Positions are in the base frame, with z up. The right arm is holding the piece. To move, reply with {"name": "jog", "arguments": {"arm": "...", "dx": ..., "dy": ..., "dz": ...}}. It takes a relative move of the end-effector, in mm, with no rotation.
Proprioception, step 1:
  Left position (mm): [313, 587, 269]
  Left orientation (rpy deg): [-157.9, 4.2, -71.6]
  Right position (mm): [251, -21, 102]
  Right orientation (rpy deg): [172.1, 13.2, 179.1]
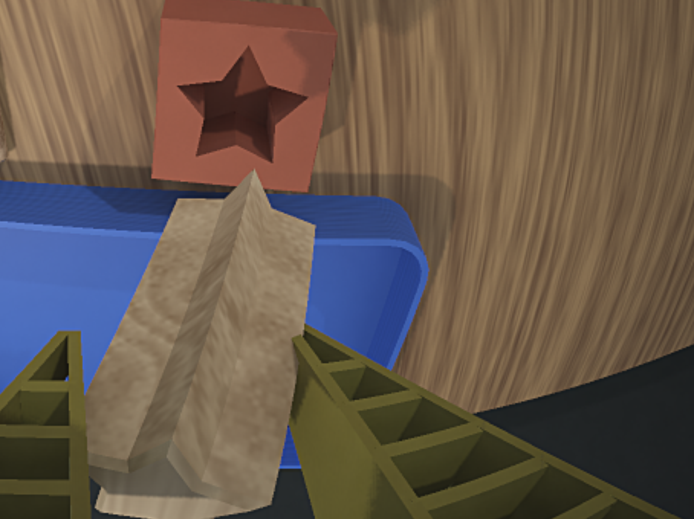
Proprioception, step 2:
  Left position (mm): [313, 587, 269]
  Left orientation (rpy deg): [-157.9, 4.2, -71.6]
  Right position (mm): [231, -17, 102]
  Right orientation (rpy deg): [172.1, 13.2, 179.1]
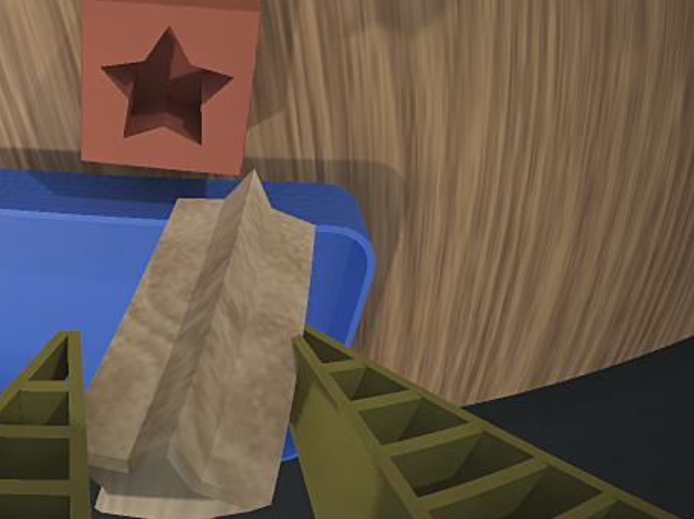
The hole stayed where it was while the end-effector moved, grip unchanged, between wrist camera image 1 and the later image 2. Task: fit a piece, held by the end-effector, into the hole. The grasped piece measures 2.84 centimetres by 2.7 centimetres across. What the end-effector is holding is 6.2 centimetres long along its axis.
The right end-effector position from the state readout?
[231, -17, 102]
